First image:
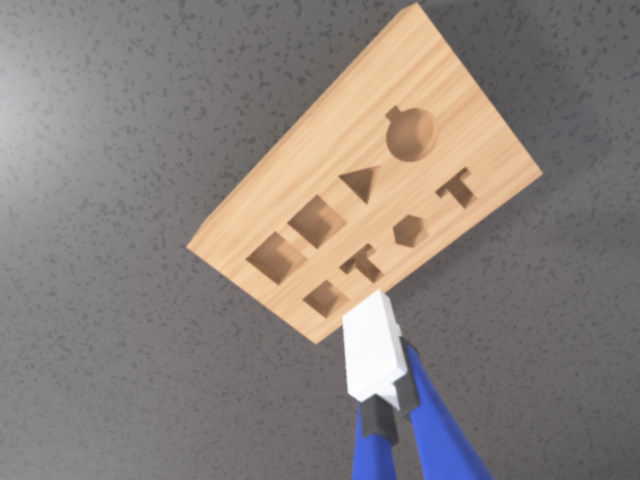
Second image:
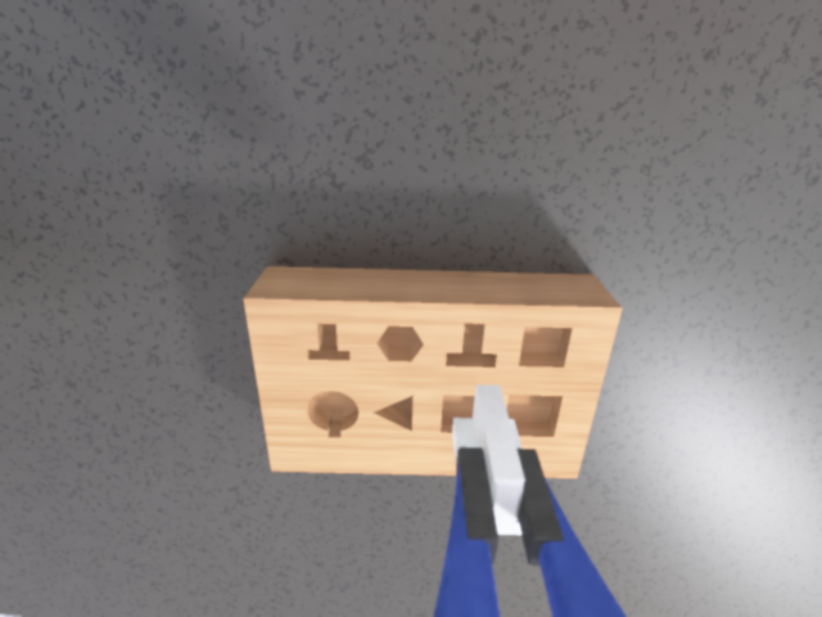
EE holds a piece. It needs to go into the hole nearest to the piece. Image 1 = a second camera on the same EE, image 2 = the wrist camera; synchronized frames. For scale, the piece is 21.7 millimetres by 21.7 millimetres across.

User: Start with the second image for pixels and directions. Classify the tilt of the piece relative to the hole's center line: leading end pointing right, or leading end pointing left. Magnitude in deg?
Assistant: 0 degrees

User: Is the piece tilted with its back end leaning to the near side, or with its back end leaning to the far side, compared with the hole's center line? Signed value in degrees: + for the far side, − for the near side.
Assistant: 0

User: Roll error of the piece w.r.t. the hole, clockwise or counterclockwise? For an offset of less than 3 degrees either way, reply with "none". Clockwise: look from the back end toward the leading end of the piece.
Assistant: none

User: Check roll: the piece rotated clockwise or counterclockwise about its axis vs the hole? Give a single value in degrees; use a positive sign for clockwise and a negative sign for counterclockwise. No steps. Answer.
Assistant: 0
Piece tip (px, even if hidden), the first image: [376, 315]
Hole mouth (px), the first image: [366, 267]
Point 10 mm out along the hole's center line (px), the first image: [368, 277]
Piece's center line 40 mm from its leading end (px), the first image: [390, 388]
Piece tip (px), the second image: [484, 407]
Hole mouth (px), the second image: [472, 345]
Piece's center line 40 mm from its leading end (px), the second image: [503, 501]
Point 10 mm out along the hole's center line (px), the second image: [475, 358]
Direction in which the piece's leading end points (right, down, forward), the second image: [0.01, -0.47, 0.88]
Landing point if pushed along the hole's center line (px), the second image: [472, 345]
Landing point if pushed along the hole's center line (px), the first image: [366, 267]
